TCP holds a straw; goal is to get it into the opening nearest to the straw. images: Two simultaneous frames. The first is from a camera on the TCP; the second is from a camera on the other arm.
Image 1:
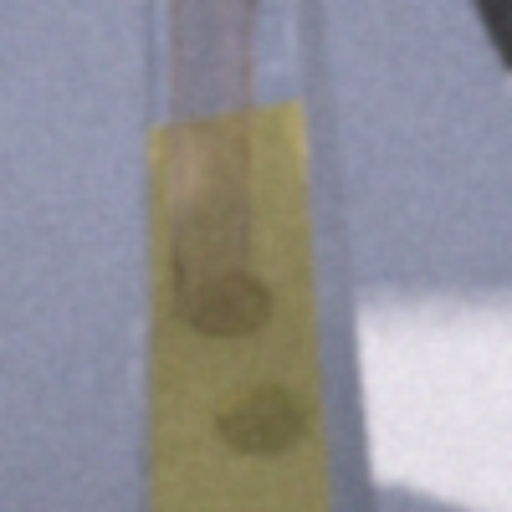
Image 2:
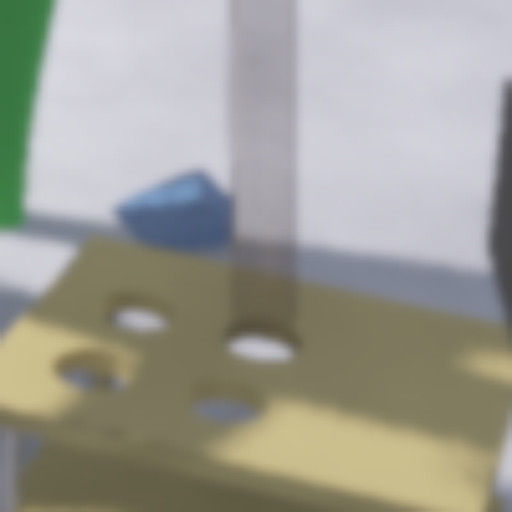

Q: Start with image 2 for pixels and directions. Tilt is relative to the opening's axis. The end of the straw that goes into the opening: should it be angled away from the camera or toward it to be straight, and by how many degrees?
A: Toward the camera, 2°
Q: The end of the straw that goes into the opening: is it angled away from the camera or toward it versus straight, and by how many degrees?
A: Away from the camera, 2°
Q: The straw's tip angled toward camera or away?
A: away
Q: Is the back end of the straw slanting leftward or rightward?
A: It slants leftward.
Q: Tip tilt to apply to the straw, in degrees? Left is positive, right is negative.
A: +6°
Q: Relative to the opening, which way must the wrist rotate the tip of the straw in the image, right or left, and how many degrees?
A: Left, 6 degrees
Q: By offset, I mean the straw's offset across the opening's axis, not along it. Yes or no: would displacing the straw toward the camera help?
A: Yes
